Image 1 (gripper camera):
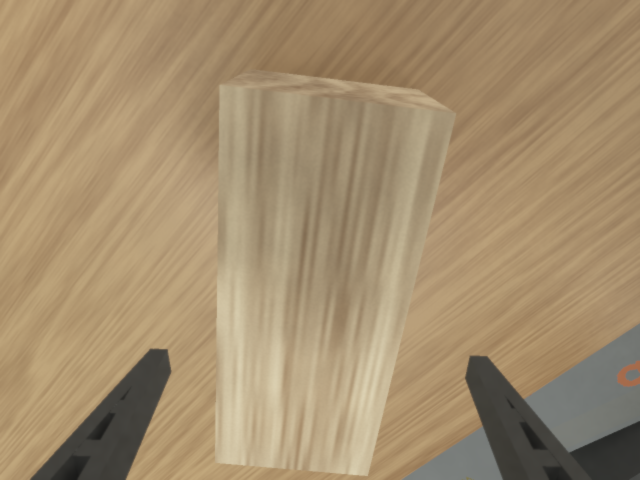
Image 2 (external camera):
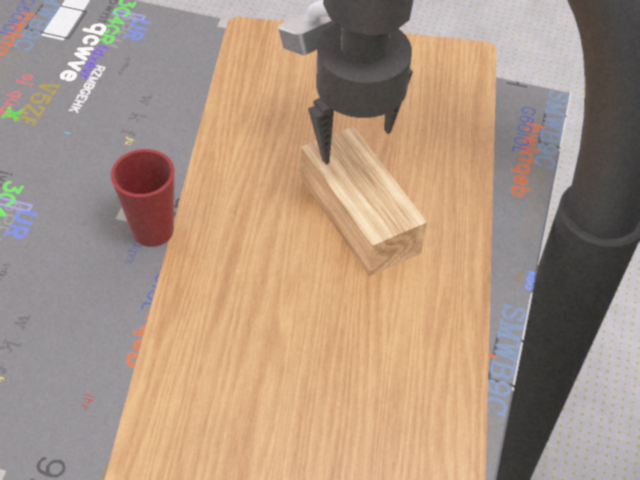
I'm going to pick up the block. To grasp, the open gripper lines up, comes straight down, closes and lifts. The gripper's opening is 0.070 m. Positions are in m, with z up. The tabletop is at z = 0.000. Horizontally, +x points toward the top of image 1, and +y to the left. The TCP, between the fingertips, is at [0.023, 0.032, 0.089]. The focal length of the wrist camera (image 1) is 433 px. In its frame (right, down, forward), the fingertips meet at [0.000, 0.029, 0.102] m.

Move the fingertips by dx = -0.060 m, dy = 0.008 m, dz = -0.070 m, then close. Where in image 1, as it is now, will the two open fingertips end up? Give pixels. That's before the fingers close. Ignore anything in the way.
[223, 357] and [382, 360]

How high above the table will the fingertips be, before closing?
0.019 m

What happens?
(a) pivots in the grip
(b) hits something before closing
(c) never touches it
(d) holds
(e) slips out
d

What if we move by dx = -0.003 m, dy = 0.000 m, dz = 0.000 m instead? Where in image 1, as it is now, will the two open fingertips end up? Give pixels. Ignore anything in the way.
[171, 369] and [465, 375]

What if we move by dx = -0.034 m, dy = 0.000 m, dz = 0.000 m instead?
[188, 458] and [448, 464]
